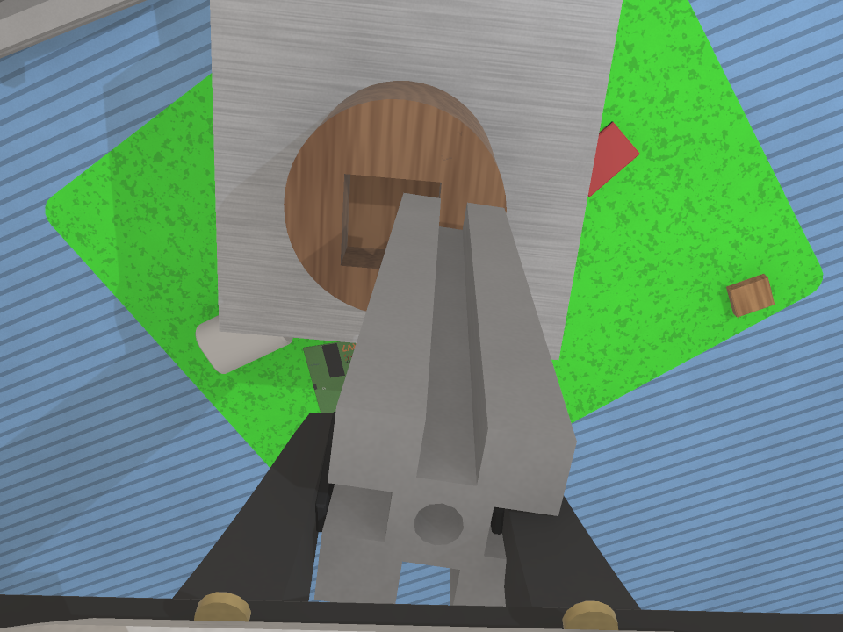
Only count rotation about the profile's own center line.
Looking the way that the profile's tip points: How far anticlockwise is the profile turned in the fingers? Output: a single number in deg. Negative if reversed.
-6.5
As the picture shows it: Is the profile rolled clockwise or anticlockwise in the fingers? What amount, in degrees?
clockwise, 6.5°
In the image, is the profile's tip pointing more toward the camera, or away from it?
away
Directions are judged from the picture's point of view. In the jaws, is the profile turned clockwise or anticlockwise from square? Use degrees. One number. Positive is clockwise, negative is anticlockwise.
6.5
